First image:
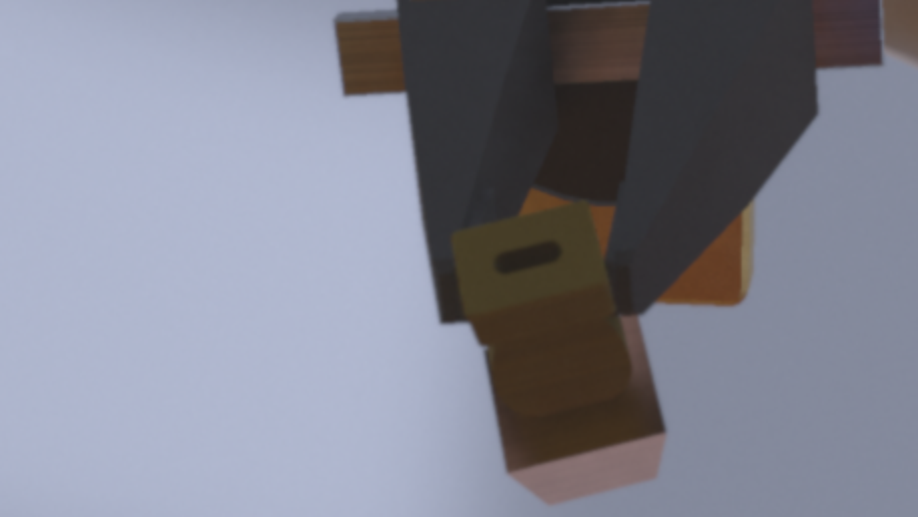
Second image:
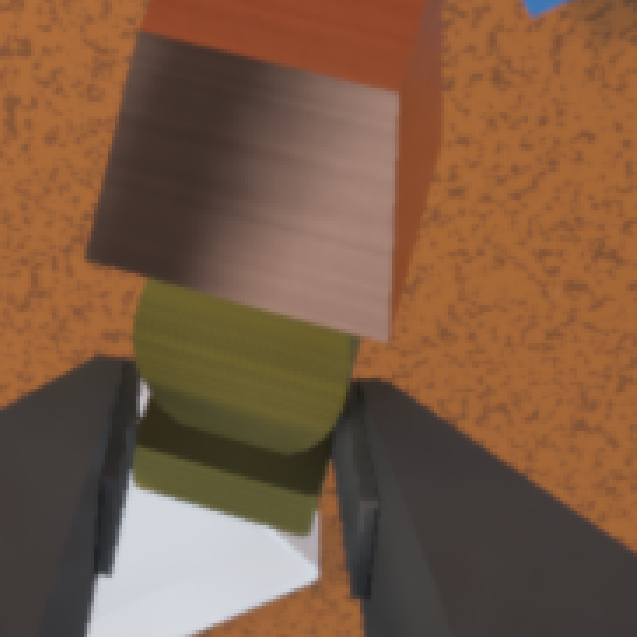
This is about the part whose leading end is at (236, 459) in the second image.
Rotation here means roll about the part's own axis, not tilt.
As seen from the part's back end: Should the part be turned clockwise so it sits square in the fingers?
No
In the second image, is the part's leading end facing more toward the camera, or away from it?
Away
